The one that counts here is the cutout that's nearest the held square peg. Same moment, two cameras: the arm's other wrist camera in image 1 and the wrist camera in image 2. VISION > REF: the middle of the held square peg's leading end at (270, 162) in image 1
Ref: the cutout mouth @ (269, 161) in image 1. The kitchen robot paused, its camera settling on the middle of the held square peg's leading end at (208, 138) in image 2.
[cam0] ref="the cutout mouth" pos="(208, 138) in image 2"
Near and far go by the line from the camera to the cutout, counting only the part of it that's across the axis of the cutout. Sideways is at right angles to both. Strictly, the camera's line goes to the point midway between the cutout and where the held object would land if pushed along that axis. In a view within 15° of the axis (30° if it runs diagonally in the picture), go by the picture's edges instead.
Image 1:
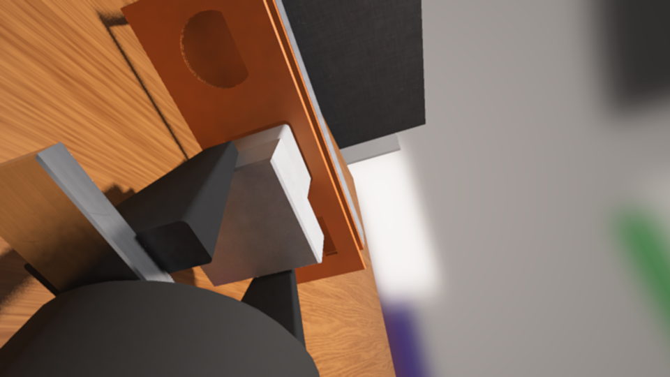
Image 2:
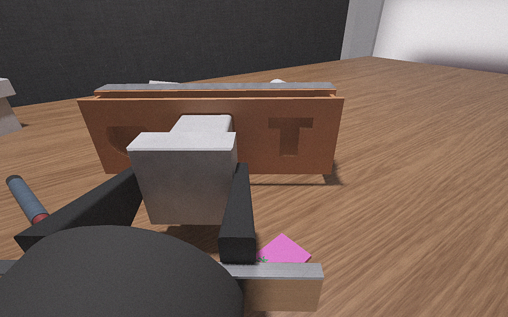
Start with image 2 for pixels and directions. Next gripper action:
It's lined up and straight, so push it straight in.
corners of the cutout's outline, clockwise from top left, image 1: (221, 140), (288, 118), (314, 181), (252, 199)
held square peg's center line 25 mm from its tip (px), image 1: (260, 183)
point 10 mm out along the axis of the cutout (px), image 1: (266, 169)
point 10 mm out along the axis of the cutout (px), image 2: (206, 144)
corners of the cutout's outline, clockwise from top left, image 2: (177, 112), (233, 112), (236, 160), (186, 160)
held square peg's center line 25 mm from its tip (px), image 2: (202, 154)
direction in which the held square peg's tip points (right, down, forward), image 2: [0.02, -0.52, 0.86]
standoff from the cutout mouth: 1 mm
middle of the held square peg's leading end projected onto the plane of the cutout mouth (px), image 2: (208, 137)
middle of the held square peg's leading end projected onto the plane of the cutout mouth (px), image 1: (270, 161)
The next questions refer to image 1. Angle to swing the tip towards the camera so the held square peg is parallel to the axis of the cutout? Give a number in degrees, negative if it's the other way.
0
